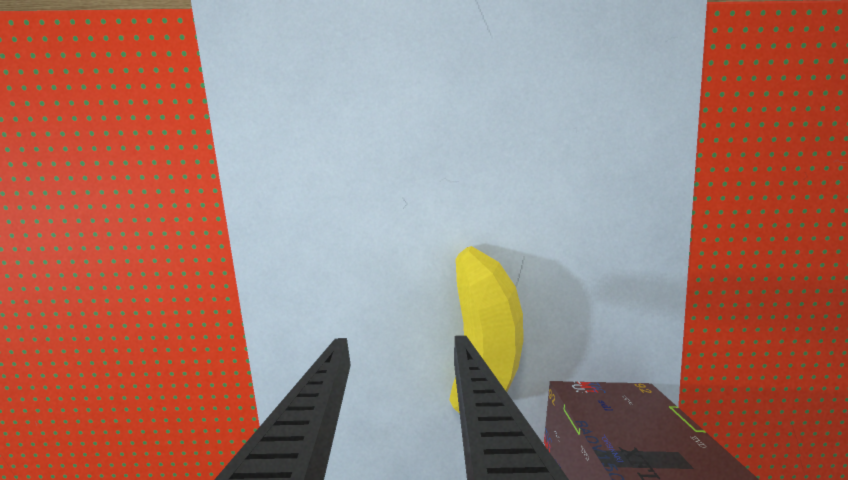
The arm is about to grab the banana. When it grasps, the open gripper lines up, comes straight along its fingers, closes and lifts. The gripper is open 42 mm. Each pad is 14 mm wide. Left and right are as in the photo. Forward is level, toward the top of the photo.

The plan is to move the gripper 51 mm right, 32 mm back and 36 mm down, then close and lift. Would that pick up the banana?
No.

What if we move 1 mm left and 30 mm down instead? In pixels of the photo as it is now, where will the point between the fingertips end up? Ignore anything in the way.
(403, 320)

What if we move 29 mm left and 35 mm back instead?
(332, 428)
